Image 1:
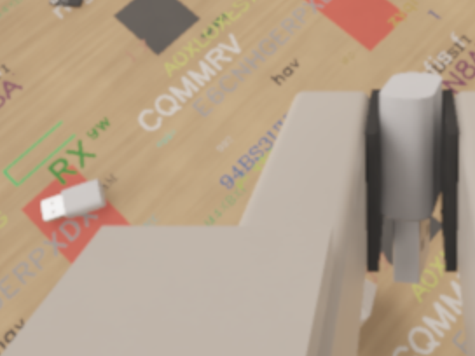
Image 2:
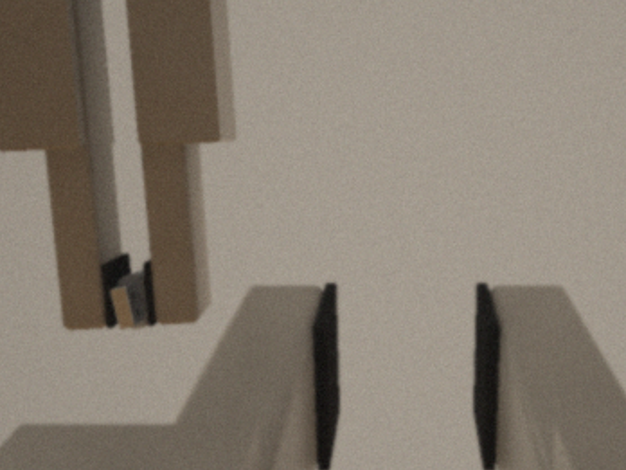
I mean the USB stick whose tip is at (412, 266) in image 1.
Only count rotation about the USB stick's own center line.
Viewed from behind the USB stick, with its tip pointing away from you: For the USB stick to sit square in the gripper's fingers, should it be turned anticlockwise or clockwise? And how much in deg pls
anticlockwise, 10 degrees
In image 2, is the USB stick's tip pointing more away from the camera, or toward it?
toward
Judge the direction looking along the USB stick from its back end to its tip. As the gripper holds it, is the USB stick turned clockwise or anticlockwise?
clockwise
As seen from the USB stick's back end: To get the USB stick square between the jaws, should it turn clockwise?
no
